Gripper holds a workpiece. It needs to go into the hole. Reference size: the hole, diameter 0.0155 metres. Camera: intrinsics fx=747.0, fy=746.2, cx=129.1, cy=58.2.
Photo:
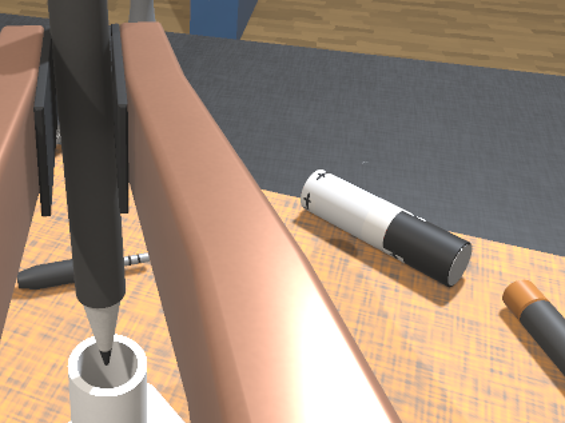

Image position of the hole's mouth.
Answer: [107, 363]
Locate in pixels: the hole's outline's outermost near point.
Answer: [108, 388]
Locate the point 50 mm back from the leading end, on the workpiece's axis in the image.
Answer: [93, 195]
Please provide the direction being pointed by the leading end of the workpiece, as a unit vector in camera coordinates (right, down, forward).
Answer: [0.05, 0.92, 0.38]
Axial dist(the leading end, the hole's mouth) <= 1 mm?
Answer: Yes
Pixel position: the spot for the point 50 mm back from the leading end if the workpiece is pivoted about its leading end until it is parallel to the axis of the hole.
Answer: [101, 200]
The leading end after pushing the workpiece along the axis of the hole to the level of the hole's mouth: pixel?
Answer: [106, 364]
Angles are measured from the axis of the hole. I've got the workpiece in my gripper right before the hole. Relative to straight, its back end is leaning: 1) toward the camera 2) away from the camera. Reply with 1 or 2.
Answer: 2
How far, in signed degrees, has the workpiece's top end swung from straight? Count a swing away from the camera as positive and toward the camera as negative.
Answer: +2°
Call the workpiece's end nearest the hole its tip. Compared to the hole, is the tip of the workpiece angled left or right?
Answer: Right.
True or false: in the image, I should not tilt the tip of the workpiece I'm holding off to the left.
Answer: False
